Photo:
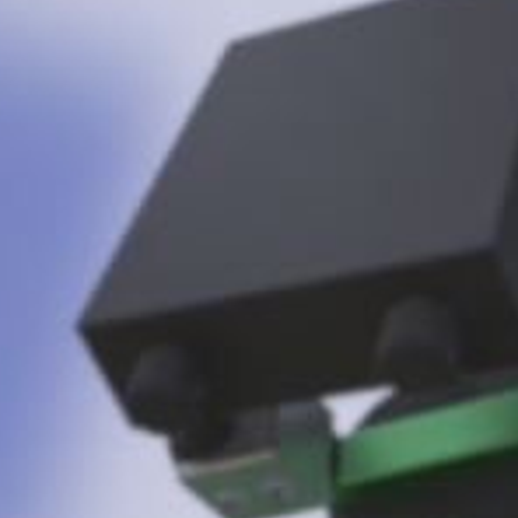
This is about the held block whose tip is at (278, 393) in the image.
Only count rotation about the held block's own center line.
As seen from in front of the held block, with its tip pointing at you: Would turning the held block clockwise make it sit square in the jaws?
No
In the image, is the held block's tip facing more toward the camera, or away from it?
Toward
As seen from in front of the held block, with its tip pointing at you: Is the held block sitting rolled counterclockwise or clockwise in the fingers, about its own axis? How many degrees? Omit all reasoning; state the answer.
5° clockwise
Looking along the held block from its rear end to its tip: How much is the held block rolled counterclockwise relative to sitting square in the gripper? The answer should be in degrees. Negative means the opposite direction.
5
